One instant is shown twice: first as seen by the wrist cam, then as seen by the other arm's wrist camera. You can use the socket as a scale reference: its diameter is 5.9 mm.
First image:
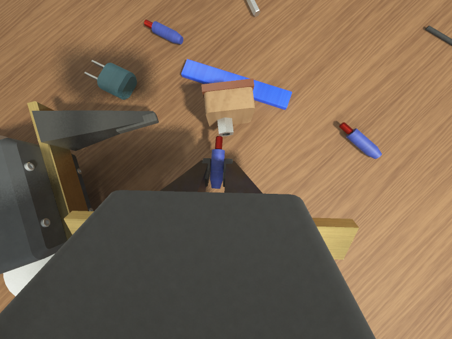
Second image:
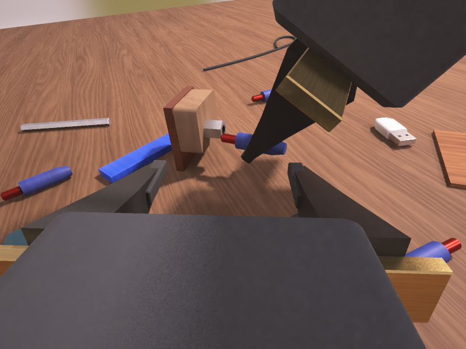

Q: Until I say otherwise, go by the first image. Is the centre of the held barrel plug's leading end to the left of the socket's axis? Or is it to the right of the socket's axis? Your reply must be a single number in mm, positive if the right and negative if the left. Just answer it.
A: -5.5
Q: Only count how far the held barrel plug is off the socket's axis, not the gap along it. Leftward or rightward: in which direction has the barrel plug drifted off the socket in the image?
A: Leftward
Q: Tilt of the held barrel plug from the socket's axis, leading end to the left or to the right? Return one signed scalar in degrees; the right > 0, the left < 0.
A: +10
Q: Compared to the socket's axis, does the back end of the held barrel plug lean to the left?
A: yes
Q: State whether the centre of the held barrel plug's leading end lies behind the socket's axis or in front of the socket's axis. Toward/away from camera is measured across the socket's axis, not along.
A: behind
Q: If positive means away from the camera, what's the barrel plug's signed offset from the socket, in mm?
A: +2.4 mm
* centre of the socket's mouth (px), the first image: (226,134)
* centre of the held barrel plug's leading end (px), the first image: (219,136)
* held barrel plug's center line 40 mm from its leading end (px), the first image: (215,187)
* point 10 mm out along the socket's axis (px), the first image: (227,147)
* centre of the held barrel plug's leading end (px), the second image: (222,137)
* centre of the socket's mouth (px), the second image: (223,129)
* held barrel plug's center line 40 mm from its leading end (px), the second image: (284,148)
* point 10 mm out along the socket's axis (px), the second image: (238,130)
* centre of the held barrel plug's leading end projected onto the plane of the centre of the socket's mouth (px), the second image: (221,137)
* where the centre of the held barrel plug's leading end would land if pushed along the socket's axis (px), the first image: (219,135)
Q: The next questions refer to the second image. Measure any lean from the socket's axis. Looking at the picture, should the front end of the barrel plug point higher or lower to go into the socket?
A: lower
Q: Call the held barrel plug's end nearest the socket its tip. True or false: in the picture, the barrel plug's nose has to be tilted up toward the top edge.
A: False
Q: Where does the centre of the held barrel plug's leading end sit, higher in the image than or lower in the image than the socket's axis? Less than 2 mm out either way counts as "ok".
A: lower
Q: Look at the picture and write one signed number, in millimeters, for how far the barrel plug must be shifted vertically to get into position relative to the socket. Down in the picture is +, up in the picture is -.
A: -4.7 mm
